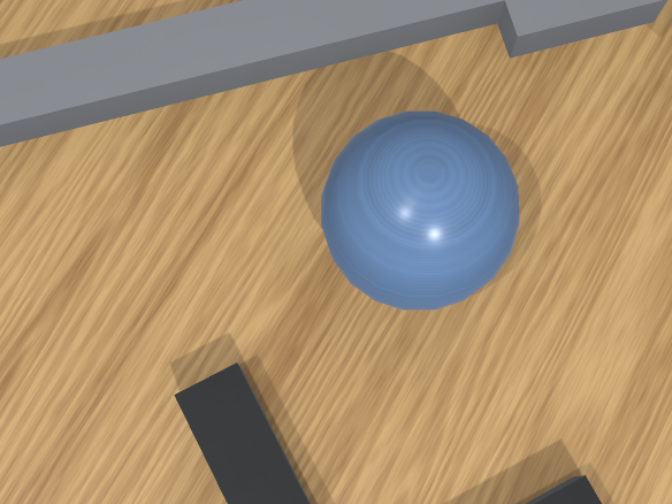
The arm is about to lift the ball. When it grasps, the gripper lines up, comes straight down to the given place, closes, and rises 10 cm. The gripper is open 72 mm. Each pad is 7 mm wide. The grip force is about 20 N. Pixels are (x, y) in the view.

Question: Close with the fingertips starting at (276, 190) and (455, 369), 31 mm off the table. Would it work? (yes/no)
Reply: no
